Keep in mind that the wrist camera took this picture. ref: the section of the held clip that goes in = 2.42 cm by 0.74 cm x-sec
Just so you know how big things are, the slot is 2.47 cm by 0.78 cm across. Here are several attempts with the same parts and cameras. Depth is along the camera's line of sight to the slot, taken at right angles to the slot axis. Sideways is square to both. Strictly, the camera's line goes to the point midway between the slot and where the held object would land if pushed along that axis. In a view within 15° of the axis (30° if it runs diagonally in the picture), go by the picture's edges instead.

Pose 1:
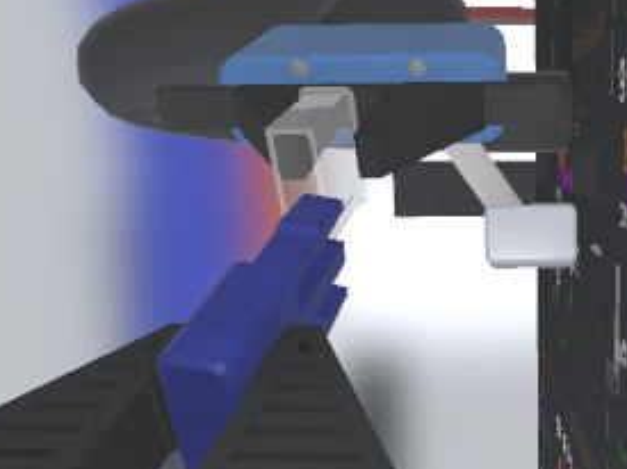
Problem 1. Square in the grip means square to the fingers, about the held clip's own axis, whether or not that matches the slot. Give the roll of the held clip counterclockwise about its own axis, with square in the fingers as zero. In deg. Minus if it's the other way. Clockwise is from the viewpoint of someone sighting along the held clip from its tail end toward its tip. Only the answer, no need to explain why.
-8

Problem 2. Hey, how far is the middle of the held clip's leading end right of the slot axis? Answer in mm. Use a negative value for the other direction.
14.0

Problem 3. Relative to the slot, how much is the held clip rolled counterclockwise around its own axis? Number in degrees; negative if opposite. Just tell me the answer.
-8

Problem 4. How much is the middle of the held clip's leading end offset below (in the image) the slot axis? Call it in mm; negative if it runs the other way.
0.0

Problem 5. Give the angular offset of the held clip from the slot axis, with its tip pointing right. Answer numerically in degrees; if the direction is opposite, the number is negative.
4

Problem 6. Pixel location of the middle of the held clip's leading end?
[326, 247]

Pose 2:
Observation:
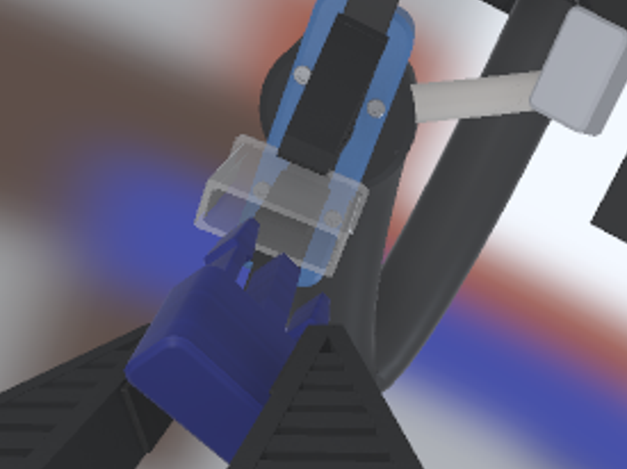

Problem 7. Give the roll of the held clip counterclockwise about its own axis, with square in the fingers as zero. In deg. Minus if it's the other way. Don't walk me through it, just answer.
32

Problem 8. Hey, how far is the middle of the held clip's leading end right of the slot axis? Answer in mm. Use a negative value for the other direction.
4.3

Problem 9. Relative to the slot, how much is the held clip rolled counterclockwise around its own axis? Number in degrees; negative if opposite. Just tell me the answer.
-31

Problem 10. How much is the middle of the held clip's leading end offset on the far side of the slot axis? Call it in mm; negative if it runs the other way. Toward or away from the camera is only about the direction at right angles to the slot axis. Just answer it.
3.9

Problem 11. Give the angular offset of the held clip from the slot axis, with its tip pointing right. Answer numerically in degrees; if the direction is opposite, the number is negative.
-3

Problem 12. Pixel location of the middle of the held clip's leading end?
[277, 270]

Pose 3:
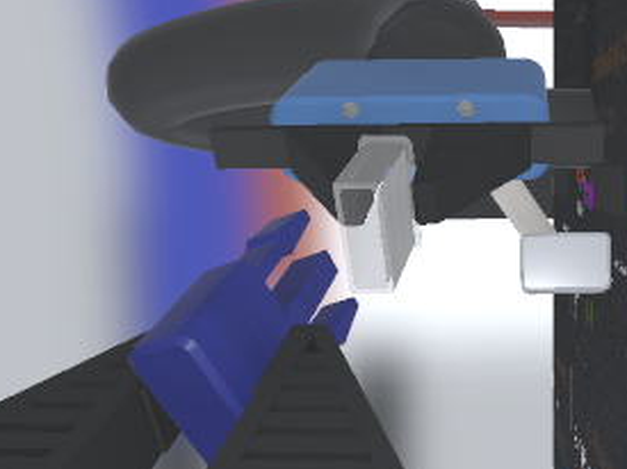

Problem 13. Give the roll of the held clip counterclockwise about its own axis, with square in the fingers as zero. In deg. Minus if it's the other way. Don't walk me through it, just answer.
19

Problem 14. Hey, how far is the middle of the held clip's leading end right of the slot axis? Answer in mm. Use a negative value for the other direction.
-5.6

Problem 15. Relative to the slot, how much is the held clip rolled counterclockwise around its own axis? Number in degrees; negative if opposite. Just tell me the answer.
19

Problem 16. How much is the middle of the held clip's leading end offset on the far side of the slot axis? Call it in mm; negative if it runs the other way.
-5.0

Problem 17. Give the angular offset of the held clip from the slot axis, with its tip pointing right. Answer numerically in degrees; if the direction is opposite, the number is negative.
0

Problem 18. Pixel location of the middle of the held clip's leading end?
[316, 264]

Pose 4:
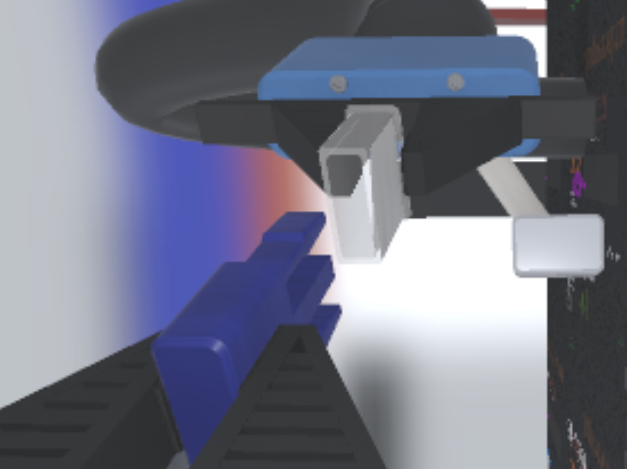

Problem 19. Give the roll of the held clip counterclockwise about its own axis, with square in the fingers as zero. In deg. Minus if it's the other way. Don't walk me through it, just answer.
0

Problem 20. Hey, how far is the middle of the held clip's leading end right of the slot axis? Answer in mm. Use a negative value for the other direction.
0.0

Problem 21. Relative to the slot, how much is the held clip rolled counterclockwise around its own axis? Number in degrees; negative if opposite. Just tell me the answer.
0

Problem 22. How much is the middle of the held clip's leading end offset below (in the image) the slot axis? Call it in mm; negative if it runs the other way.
0.0

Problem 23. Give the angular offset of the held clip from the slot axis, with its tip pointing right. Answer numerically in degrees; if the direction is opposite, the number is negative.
0

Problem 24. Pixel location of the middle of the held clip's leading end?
[314, 264]

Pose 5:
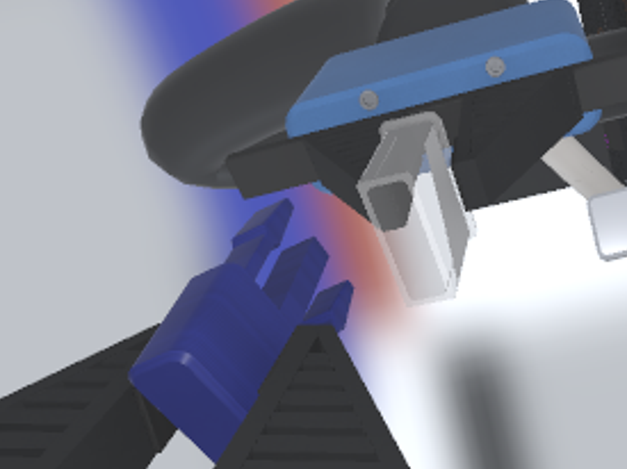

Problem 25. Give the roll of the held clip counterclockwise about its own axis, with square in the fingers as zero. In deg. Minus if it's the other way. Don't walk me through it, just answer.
25

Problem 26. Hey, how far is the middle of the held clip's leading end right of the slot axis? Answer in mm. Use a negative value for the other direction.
-16.1

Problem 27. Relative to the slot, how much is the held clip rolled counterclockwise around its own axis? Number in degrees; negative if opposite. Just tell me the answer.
11

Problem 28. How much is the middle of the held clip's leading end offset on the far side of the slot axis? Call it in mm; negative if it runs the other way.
10.5

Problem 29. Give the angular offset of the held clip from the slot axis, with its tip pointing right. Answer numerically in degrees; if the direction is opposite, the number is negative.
-3

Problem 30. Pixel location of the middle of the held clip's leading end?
[306, 252]

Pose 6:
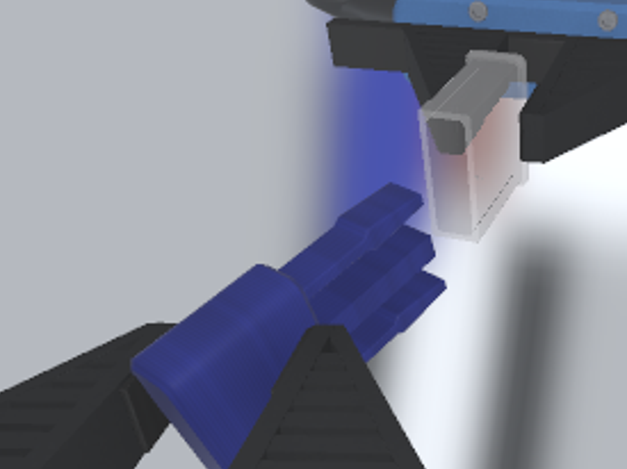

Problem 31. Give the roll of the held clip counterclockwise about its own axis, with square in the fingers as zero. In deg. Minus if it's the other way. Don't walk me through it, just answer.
6

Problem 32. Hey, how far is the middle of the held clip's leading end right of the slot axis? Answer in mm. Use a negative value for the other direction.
2.4

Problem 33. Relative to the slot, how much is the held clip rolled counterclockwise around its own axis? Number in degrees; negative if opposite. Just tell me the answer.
1

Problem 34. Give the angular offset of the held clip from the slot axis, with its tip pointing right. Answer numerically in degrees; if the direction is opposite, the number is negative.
9

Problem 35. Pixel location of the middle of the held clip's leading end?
[419, 237]

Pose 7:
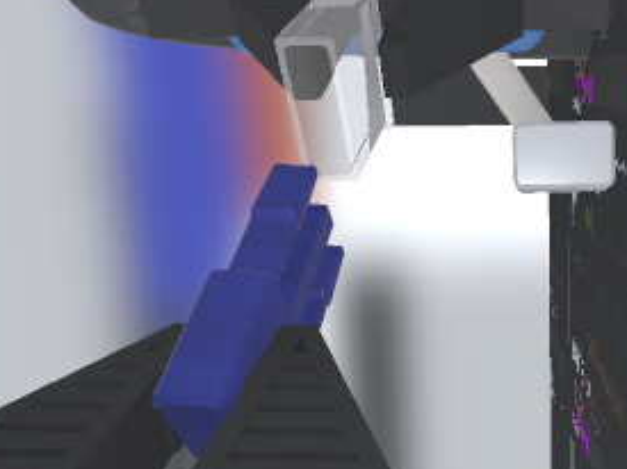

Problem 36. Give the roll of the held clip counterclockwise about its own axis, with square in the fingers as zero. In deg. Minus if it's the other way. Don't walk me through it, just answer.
0

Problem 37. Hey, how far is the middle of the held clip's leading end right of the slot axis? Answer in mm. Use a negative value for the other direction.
7.6

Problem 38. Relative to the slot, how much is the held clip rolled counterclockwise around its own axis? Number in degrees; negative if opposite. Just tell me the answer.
0

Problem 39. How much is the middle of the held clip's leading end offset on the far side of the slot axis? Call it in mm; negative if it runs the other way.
10.8

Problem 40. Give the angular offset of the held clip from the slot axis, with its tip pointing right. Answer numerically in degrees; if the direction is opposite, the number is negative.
-6

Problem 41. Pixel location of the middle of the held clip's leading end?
[311, 211]
